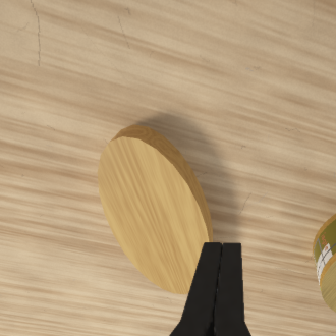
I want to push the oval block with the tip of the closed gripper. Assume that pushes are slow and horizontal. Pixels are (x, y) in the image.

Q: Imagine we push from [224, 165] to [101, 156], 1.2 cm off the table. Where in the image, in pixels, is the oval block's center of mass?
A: [162, 222]

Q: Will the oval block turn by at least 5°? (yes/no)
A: yes
